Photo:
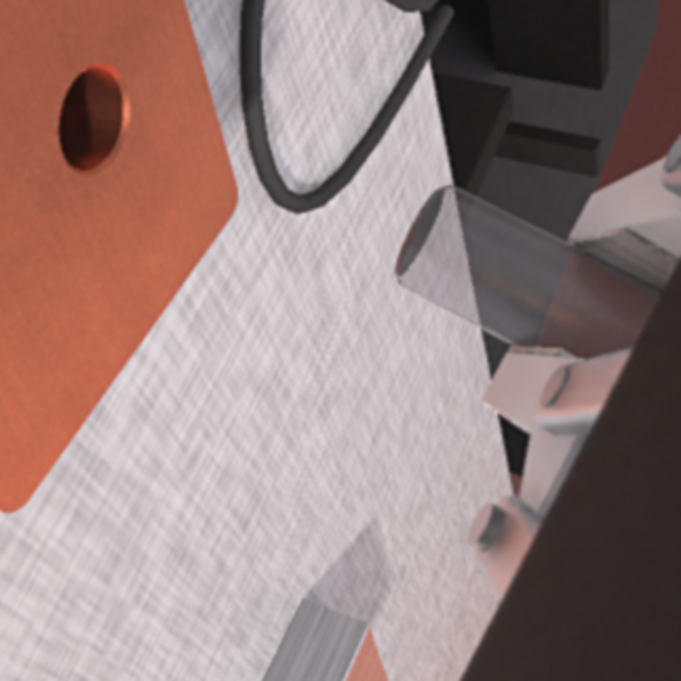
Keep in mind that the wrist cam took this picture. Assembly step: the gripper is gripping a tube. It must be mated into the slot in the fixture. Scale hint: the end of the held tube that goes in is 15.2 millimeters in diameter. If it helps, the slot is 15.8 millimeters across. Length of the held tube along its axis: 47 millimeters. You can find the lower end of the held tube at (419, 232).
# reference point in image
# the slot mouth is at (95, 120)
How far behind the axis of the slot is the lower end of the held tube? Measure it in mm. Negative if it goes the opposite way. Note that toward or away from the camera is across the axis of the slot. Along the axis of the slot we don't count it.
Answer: -1.3

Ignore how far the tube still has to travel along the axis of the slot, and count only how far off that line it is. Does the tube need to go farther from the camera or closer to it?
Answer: Farther from the camera, by 1.3 mm.

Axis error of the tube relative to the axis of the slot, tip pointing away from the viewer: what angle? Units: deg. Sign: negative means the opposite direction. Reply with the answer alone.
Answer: -7

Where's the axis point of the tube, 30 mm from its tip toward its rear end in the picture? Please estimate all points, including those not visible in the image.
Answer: (623, 336)

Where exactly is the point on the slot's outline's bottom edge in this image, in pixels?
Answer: (84, 171)

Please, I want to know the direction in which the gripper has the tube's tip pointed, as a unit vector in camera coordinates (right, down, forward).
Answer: [-0.87, -0.45, 0.20]

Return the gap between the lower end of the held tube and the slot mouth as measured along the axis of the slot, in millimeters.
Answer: 55.2 mm

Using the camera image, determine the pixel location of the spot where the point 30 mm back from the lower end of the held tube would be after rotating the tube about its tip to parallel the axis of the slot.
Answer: (641, 285)

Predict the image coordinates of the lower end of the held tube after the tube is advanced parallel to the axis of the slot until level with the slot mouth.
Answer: (83, 151)

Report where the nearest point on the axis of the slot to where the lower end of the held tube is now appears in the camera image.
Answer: (431, 196)
